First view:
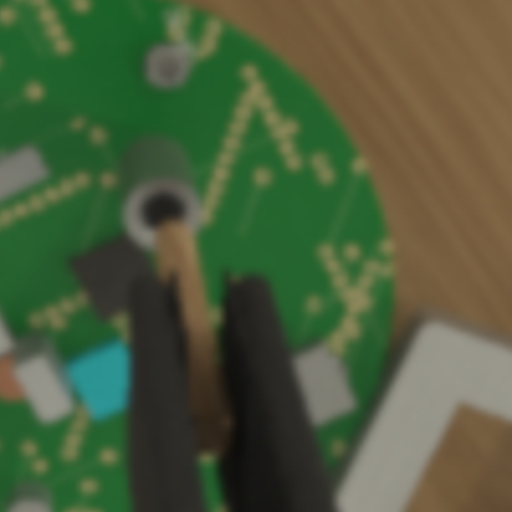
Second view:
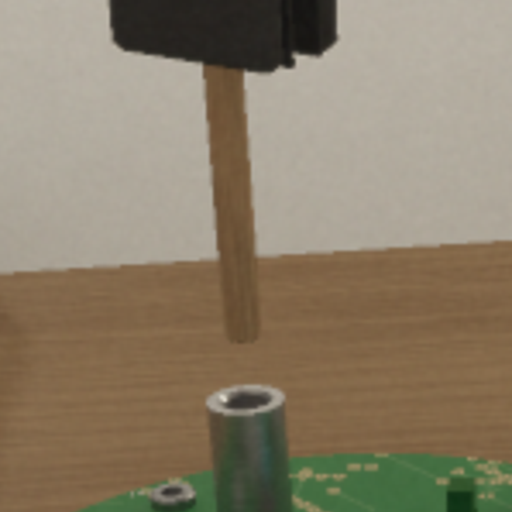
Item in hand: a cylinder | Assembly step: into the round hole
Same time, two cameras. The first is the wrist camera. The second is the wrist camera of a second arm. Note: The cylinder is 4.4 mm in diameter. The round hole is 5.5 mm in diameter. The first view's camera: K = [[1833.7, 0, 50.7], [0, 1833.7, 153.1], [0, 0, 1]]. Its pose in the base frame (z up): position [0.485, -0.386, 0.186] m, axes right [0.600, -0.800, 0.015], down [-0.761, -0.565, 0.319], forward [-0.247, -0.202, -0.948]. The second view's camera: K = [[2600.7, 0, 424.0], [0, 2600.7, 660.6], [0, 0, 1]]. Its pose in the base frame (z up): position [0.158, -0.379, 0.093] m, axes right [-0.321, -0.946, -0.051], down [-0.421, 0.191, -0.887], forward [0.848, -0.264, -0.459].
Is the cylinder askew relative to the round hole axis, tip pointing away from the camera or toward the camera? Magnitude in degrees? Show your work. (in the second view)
Tip at (243,336)
20 mm back along its center line: (230,168)
If it were straight, that would be at (228,167)
The difference has a component of 0.9 px toward the camera
At about 2.57 px/mm, that's 0.9 / 2.57 = 0.4 mm
Its back end leans asin(0.4 / 20) = 1° that way, so its tip points away from the camera
Answer: Away, 1 degree
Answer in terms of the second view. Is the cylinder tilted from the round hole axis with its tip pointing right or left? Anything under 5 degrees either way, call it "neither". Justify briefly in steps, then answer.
Tip at (243,336)
20 mm back along its center line: (230,168)
If it were straight, that would be at (228,167)
The difference has a component of 1.9 px right
At about 8.97 px/mm, that's 1.9 / 8.97 = 0.2 mm
Its back end leans asin(0.2 / 20) = 1° that way, so its tip points left
Answer: neither
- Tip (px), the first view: (173,238)
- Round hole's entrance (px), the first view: (163,215)
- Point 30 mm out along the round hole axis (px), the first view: (184,316)
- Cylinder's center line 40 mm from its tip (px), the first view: (202,399)
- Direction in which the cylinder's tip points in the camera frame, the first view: [-0.01, -0.34, 0.94]
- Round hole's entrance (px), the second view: (245,399)
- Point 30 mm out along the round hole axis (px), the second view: (223,147)
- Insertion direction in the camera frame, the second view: [0.05, 0.89, 0.46]
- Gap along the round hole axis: 7.6 mm
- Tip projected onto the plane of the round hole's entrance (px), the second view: (248,398)
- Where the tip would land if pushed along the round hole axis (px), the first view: (168,215)
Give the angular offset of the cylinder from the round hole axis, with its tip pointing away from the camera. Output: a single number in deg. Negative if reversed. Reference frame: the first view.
-1
